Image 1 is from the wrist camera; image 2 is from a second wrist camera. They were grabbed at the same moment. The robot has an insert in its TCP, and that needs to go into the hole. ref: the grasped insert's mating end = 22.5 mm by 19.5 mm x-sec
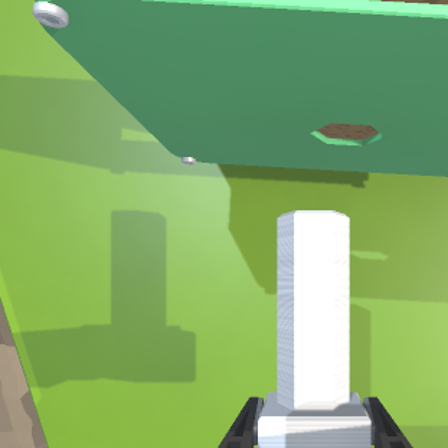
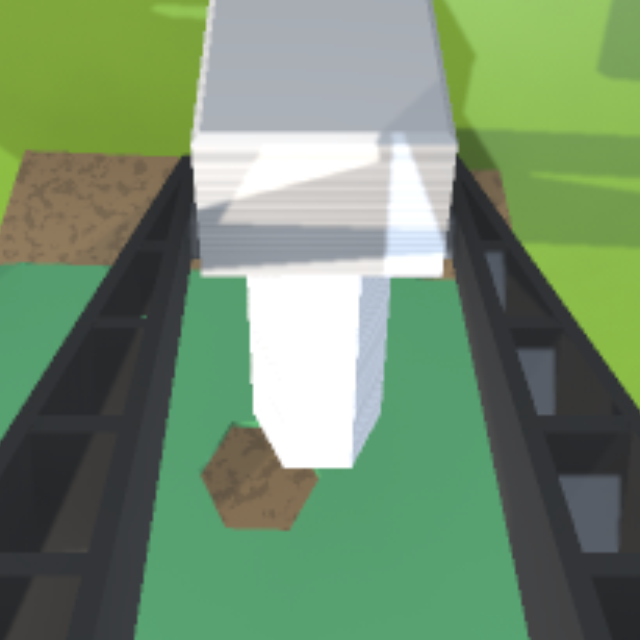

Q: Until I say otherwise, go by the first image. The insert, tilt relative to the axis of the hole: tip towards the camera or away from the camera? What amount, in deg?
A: 0°
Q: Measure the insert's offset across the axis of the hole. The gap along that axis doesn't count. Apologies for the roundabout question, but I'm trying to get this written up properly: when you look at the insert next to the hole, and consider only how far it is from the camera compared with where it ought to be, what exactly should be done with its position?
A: Move it farther from the camera
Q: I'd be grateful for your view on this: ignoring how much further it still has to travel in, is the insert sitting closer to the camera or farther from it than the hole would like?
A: closer
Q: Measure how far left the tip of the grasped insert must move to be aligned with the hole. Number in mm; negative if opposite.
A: -9.3
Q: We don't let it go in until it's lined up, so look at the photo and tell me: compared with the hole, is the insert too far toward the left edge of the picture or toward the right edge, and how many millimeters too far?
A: Toward the left edge, 9.3 mm
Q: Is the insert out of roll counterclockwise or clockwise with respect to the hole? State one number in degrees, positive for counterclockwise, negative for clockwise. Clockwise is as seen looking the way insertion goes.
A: 0
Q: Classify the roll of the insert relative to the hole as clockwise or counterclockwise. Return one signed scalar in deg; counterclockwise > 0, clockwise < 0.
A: 0
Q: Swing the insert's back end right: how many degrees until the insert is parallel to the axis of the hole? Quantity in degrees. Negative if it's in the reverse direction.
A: -3
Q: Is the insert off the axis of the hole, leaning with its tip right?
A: No
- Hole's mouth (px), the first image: (347, 135)
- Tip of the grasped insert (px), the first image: (313, 214)
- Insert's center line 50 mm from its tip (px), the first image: (313, 374)
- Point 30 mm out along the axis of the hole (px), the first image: (342, 229)
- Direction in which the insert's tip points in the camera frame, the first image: [0.00, -1.00, -0.01]
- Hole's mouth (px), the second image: (259, 473)
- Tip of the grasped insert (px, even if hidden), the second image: (317, 416)
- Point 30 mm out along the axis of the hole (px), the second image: (265, 382)
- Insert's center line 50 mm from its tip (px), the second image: (319, 228)
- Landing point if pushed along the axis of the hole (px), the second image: (308, 494)
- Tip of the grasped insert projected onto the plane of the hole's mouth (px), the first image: (318, 129)
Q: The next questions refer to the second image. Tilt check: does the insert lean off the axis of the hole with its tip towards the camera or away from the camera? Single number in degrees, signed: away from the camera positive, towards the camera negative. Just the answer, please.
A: 1
